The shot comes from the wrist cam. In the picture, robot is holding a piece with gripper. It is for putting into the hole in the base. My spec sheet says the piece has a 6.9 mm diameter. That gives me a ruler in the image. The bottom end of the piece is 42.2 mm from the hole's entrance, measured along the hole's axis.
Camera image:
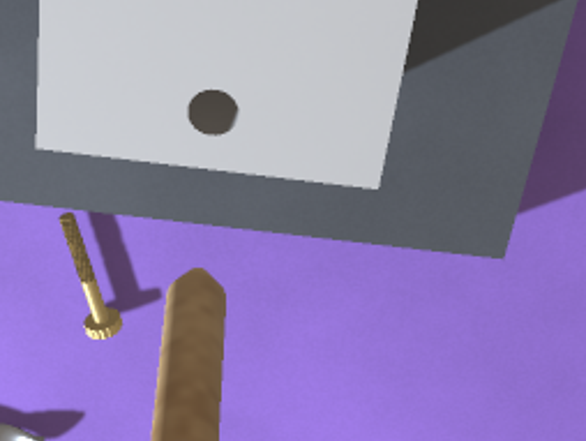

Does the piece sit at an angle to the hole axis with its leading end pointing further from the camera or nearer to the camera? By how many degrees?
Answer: 0.0°
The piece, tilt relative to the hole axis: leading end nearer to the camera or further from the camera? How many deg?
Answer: 0.0°
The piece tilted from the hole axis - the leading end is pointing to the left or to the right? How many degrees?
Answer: 0.0°
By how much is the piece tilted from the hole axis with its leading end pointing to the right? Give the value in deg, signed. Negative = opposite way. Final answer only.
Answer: 0.0
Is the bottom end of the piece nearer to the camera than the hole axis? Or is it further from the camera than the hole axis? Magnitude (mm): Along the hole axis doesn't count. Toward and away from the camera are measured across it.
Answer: 1.6 mm nearer
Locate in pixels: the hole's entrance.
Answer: (213,112)
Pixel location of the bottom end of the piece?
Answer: (198,277)
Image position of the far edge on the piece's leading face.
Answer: (197,287)
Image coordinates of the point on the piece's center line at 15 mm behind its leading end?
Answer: (191,357)
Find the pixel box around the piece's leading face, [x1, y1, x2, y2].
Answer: [186, 267, 210, 287]
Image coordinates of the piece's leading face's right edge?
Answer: (210,278)
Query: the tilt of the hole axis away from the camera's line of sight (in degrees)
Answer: 28.7
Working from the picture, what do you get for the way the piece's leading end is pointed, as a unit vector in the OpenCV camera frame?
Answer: [0.00, -0.66, 0.75]
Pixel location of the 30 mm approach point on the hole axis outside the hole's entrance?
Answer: (203,231)
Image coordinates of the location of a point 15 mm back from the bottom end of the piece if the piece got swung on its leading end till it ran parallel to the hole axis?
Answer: (191,357)
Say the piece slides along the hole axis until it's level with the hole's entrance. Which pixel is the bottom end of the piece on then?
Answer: (212,102)
